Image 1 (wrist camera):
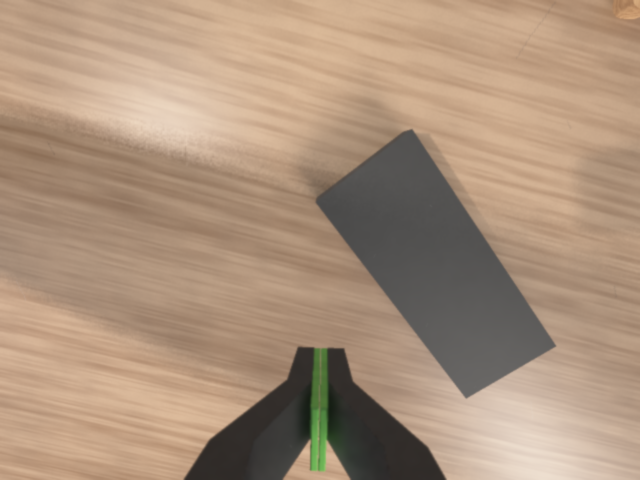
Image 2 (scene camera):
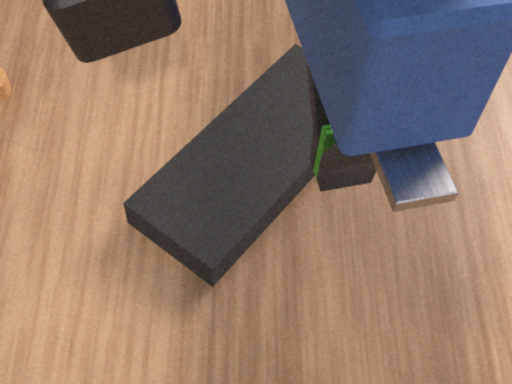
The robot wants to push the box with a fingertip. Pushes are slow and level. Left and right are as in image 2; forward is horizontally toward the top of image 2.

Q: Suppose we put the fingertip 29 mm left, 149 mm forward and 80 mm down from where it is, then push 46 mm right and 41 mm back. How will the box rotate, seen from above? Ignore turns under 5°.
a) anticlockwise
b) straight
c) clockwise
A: c
